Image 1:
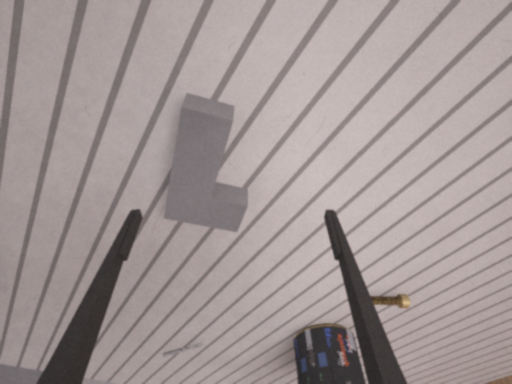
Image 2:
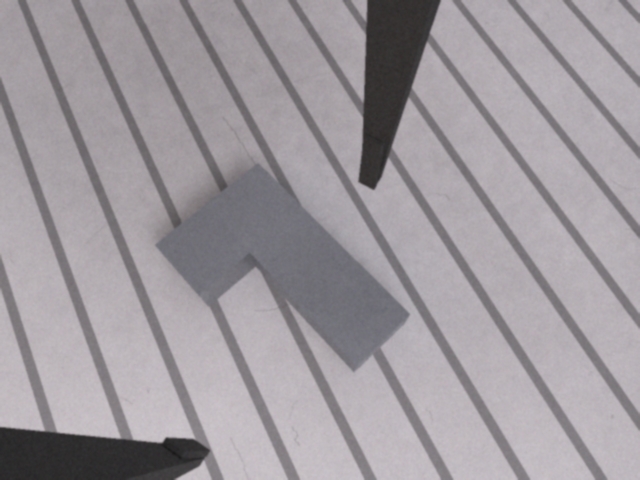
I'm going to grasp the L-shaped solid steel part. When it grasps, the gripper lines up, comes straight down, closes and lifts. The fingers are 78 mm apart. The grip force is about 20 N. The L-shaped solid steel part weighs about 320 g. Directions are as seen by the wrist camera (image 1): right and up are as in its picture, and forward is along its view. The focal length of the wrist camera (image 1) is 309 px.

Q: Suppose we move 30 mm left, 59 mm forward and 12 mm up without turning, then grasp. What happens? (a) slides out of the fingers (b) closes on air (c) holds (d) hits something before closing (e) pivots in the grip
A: c

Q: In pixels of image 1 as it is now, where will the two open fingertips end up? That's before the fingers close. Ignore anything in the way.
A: [128, 186] and [255, 186]

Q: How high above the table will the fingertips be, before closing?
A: 5 mm
